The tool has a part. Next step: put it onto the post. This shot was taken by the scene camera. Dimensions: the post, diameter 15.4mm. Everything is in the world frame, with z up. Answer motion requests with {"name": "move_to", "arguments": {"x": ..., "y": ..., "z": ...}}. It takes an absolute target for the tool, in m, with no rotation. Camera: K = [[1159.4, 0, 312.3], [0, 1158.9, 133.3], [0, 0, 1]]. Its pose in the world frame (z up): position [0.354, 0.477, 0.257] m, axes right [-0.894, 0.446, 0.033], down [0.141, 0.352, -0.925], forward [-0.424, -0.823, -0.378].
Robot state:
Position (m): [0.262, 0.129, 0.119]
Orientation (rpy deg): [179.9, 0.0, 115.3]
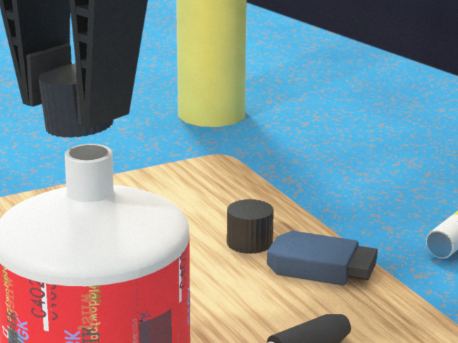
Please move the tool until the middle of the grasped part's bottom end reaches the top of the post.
{"name": "move_to", "arguments": {"x": 0.260, "y": 0.132, "z": 0.110}}
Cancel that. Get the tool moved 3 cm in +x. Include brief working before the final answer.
Now at [0.262, 0.129, 0.119]
Move by [0.030, 0.000, 0.000]
x: 0.262 + 0.030 = 0.292
y: 0.129 + 0.000 = 0.129
z: 0.119 + 0.000 = 0.119
=> {"name": "move_to", "arguments": {"x": 0.292, "y": 0.129, "z": 0.119}}
